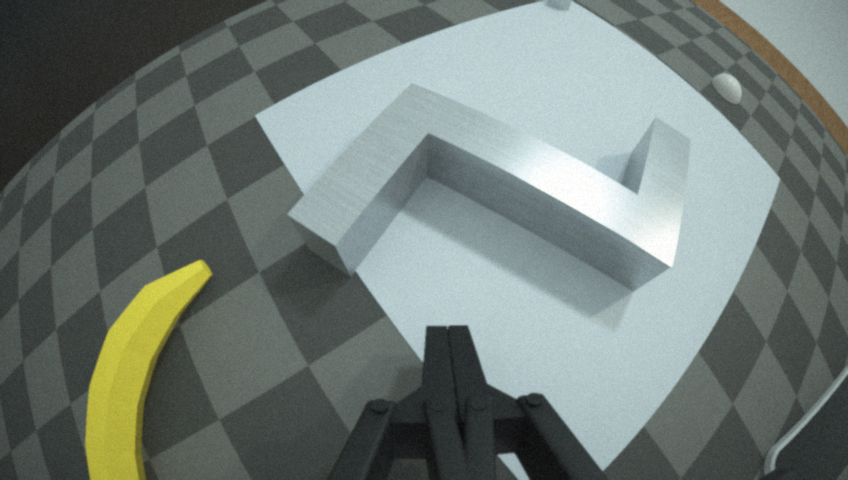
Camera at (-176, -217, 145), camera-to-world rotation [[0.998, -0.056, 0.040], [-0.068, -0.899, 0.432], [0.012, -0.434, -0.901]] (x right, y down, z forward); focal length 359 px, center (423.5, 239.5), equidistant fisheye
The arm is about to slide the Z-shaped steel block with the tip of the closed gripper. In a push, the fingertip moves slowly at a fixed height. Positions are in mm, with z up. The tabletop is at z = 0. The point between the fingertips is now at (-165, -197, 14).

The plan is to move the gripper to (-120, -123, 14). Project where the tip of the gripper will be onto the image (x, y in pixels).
(527, 173)

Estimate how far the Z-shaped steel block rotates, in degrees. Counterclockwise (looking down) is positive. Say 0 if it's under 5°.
0
